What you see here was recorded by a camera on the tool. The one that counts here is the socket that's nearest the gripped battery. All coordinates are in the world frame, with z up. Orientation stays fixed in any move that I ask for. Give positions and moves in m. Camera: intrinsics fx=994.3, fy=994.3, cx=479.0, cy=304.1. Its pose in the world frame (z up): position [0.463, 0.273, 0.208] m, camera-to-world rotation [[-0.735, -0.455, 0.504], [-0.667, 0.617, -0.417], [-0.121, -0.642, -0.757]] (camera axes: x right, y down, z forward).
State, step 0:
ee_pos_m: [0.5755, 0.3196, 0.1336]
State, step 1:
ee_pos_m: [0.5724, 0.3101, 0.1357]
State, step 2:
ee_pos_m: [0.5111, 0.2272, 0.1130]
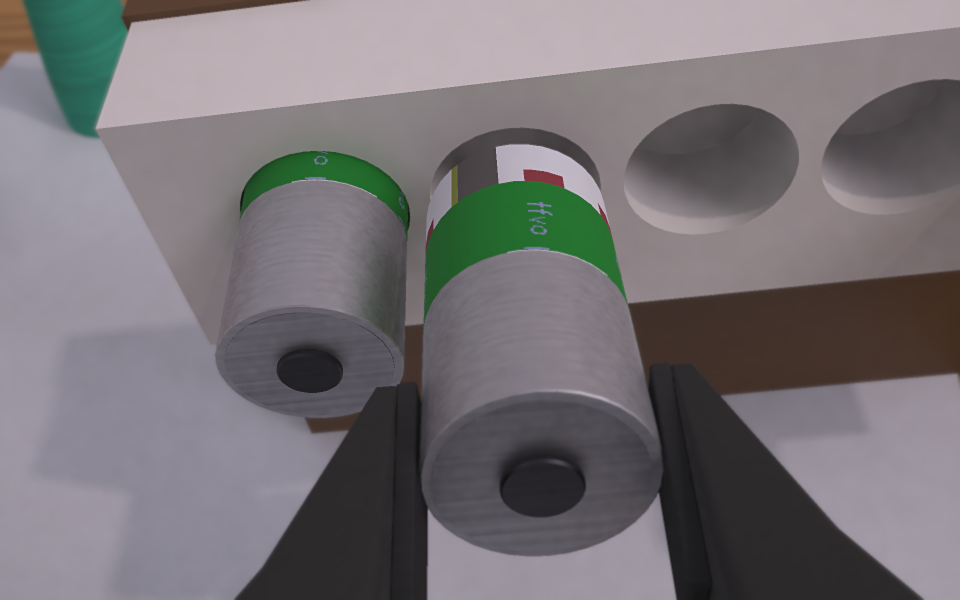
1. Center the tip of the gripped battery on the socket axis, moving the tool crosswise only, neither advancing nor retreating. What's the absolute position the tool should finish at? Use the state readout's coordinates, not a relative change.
[0.5111, 0.2272, 0.1079]
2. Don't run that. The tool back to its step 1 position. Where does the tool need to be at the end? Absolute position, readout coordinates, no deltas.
[0.5724, 0.3101, 0.1357]
